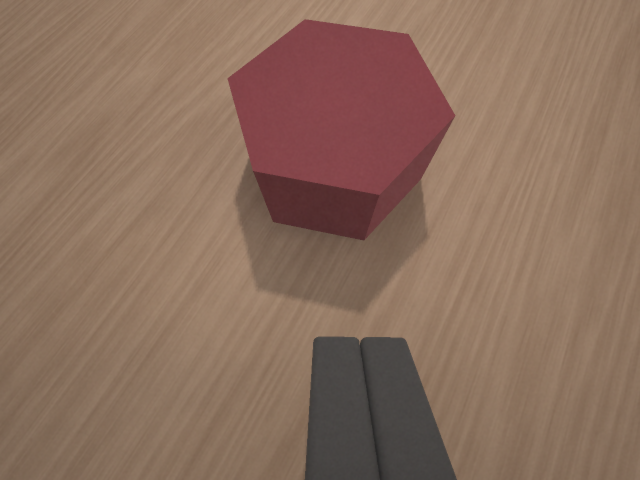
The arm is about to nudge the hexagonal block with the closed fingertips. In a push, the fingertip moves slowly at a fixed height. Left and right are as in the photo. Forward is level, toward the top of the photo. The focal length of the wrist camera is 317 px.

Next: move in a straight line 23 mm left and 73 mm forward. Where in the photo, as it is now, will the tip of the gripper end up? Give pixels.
(290, 164)

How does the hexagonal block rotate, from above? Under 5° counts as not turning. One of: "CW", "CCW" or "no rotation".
CW

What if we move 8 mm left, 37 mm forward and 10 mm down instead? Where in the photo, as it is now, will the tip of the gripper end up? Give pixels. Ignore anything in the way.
(329, 259)

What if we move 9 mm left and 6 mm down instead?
(327, 367)

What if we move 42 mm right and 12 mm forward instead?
(489, 327)

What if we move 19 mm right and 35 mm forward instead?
(410, 259)
